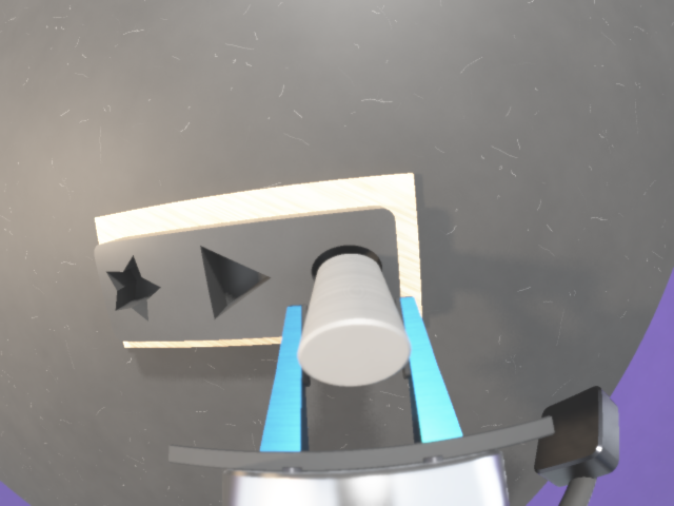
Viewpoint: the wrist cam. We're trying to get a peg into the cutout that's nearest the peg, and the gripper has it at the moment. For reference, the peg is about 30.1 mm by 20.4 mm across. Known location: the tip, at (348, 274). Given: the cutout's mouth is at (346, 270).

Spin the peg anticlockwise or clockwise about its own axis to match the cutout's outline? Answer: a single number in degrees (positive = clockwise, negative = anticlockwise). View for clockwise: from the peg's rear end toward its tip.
-1
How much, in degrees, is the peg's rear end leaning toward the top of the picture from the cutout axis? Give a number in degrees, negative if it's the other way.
-1
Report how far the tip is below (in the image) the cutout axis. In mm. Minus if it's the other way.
1.4
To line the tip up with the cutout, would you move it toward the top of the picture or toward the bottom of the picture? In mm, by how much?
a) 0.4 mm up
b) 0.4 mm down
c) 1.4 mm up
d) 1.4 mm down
c
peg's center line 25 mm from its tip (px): (350, 291)
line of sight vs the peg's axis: 16°
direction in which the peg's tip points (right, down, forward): [0.01, -0.21, 0.98]
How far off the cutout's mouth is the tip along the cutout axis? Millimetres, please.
Unclear from nearly end-on: probably 0 to 13 mm. A look from the side would settle it.
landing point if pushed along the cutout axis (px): (348, 273)
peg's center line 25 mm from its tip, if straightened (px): (350, 290)
